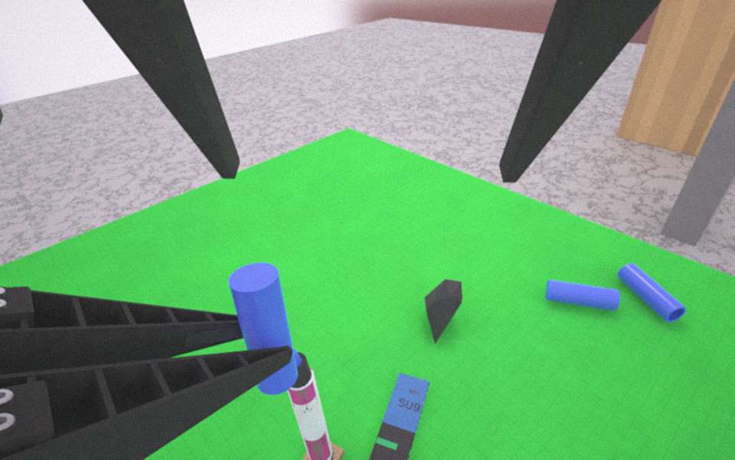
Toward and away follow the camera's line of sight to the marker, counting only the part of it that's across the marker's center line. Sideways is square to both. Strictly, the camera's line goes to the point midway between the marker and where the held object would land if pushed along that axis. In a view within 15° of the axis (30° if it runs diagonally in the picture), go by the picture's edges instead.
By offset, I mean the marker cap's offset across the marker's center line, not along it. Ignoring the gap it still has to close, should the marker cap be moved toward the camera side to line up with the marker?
No
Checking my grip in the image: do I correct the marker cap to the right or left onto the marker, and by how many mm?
Right, 9 mm
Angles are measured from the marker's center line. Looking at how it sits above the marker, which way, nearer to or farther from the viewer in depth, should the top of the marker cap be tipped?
Toward the viewer
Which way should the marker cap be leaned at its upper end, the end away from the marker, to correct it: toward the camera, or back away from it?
Toward the camera
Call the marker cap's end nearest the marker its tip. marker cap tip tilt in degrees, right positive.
-4
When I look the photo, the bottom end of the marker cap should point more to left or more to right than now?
right
